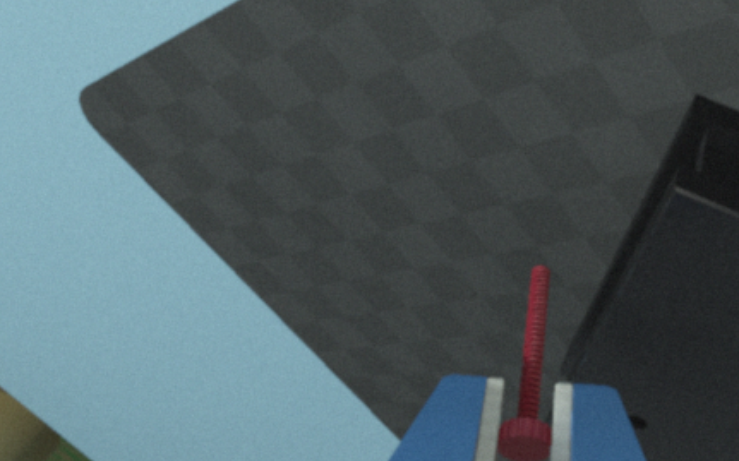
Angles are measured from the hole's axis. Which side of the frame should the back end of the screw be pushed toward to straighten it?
Left
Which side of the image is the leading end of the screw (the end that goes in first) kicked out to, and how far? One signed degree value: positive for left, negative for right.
14°
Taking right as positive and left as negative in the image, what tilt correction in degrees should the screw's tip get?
14°
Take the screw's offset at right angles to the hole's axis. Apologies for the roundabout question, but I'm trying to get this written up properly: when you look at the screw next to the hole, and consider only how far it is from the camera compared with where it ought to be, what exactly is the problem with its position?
It's too close to the camera
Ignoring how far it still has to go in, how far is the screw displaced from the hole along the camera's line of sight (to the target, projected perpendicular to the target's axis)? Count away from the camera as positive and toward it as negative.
-37.5 mm
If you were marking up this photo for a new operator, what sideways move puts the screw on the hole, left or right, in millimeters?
Right, 22.6 mm
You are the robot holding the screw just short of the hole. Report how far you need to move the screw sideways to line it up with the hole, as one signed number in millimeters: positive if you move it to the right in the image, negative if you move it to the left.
+22.6 mm
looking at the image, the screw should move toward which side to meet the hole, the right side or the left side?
the right side
